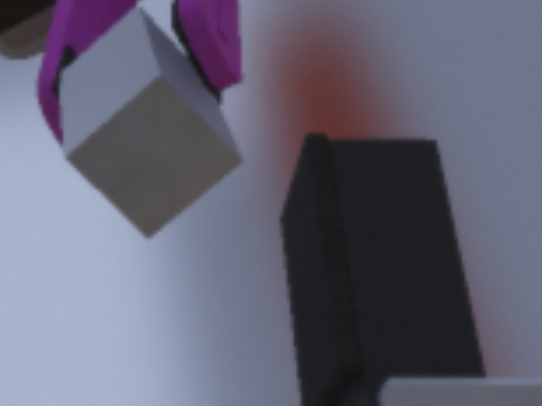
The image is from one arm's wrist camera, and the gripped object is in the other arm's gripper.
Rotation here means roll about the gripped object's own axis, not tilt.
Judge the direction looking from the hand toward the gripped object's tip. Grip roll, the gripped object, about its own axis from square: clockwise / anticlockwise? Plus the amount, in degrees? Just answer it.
clockwise, 12°
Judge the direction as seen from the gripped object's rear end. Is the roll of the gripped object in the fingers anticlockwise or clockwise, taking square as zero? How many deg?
clockwise, 12°
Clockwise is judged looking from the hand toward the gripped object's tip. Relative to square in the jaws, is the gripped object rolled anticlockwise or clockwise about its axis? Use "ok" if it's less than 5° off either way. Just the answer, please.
clockwise
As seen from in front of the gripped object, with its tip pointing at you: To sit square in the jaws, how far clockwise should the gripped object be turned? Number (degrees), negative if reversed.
12
